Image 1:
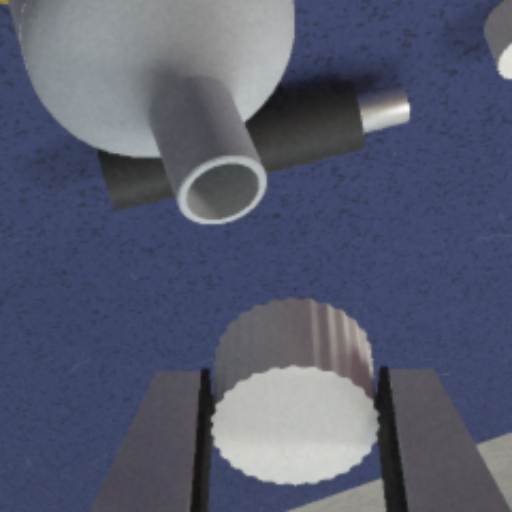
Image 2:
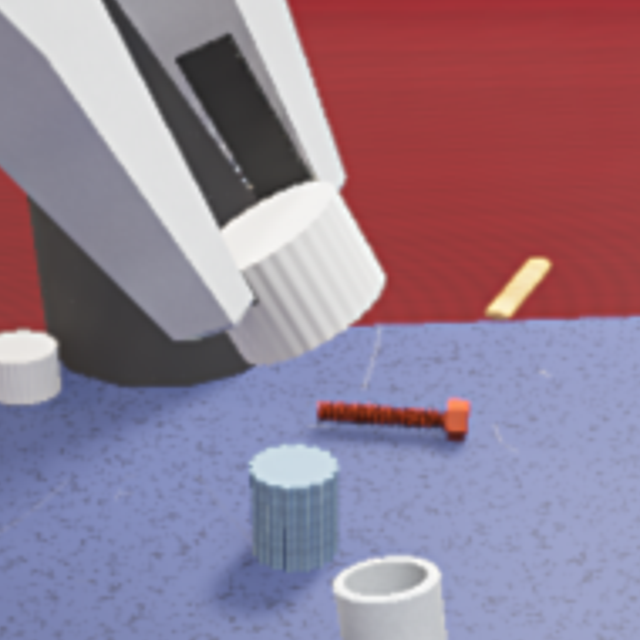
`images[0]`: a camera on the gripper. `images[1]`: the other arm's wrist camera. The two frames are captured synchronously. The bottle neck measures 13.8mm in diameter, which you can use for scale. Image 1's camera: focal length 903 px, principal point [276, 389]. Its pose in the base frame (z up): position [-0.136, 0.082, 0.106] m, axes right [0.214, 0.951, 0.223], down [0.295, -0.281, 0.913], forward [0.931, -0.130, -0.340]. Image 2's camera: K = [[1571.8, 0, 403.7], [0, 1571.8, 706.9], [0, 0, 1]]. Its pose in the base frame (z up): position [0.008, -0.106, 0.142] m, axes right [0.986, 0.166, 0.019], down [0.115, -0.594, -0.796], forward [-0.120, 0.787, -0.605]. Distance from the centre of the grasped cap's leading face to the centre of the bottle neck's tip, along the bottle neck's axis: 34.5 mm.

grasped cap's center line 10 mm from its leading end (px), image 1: [294, 416]

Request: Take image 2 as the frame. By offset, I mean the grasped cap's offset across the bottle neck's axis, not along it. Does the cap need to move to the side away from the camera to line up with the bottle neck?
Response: No

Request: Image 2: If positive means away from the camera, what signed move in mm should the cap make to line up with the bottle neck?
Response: -1.9 mm
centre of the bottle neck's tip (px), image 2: [386, 578]
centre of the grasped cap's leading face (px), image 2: [313, 316]
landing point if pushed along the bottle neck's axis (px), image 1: [216, 168]
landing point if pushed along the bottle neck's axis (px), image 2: [349, 577]

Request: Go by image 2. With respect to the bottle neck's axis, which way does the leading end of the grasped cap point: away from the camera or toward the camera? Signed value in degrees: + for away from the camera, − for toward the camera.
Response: +7

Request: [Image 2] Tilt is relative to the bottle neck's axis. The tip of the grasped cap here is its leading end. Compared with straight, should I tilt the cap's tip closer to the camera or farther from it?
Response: Closer to the camera.
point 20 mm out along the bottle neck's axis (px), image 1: [263, 294]
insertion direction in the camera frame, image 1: [-0.31, -0.81, 0.49]
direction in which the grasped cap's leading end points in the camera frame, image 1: [-0.01, -0.68, 0.73]
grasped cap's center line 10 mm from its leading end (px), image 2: [270, 245]
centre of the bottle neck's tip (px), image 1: [223, 192]

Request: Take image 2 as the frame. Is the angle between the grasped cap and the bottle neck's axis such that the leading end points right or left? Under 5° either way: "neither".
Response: right

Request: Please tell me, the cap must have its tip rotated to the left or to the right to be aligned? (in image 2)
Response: To the left.
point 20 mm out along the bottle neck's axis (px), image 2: [367, 430]
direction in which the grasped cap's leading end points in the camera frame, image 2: [0.47, 0.70, 0.54]
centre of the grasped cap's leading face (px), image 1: [293, 360]

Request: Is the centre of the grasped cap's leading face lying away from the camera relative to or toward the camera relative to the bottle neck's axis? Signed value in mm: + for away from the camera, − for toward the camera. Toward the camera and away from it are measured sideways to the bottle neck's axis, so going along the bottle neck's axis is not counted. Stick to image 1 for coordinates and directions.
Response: -5.1

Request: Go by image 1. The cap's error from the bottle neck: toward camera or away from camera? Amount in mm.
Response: Toward camera, 5.1 mm.
